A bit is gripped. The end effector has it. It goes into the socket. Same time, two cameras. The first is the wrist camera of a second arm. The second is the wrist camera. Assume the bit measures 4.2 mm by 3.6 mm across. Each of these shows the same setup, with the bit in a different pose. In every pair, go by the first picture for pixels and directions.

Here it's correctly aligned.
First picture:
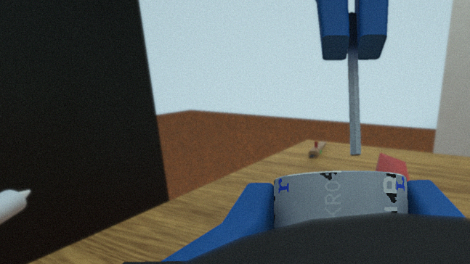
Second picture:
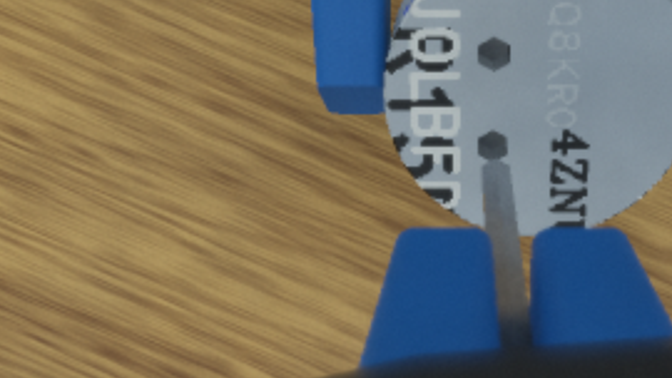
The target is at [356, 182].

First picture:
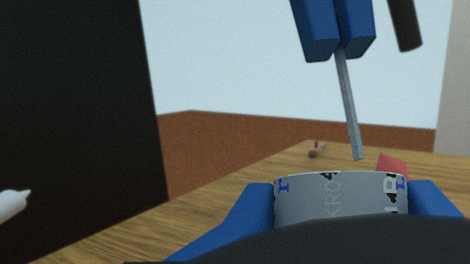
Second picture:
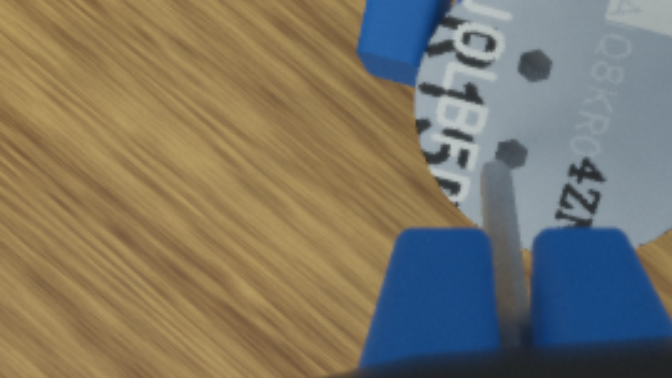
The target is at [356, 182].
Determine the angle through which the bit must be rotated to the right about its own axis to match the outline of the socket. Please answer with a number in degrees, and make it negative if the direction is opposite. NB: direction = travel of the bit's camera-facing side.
1
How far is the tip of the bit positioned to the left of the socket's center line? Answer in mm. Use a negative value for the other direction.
-1.2
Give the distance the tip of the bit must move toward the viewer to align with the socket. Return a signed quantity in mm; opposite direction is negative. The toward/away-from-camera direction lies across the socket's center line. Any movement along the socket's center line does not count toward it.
-0.4
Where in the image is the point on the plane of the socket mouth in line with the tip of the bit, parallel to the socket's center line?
[360, 182]
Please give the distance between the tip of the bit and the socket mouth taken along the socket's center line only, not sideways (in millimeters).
7.9

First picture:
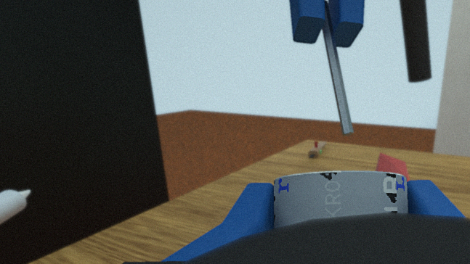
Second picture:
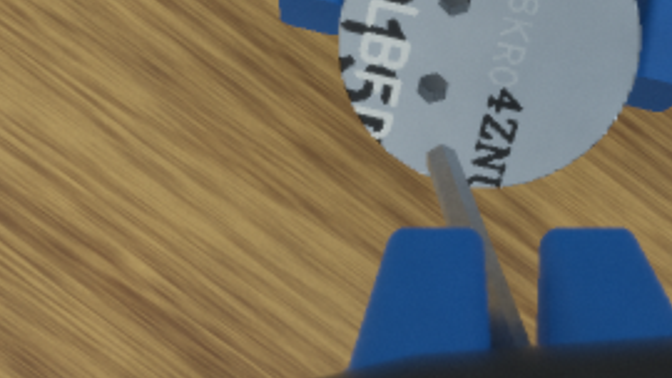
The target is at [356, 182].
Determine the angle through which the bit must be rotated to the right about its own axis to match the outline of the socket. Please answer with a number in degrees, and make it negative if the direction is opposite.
-14
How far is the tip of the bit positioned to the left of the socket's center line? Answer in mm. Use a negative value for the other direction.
2.4
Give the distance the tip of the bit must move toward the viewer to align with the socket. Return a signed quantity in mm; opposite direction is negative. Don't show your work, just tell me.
2.8
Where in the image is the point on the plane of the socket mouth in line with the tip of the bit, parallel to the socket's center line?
[349, 183]
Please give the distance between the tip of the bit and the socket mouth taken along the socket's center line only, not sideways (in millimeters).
18.0

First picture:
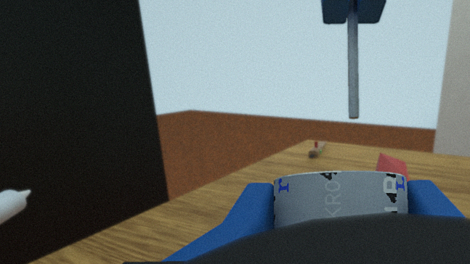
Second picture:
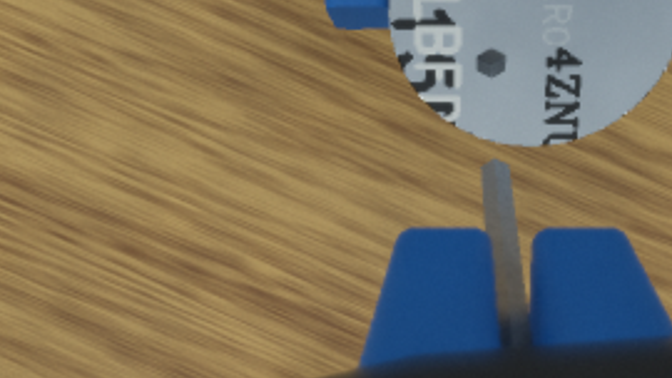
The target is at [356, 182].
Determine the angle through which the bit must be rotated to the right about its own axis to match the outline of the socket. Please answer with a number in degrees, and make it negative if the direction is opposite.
-6
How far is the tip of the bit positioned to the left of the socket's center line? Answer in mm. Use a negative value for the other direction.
0.2
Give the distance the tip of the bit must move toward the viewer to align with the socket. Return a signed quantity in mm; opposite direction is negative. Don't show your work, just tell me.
5.0
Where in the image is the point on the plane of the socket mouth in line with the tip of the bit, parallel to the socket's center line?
[355, 183]
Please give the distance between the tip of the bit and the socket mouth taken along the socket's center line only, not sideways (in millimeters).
24.6

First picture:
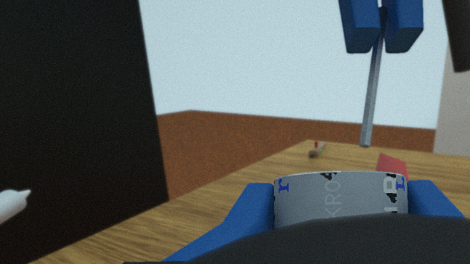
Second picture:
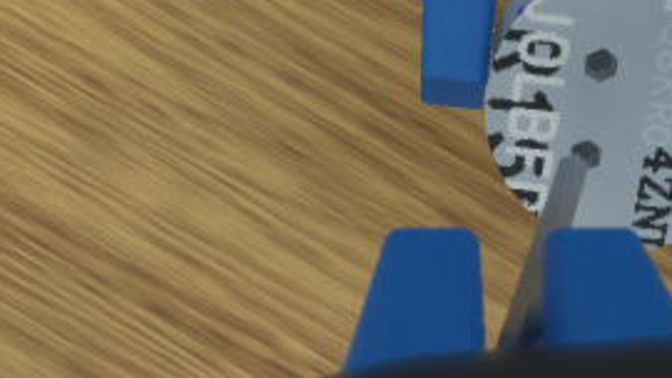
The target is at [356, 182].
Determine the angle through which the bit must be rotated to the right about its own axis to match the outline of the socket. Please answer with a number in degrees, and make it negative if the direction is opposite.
4
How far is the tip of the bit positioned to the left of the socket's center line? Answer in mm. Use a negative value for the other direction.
-3.1
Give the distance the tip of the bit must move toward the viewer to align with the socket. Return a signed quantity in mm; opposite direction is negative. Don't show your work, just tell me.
-2.4
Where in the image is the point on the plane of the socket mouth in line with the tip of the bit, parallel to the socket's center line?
[365, 181]
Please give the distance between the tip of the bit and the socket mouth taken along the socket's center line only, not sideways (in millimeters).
12.1
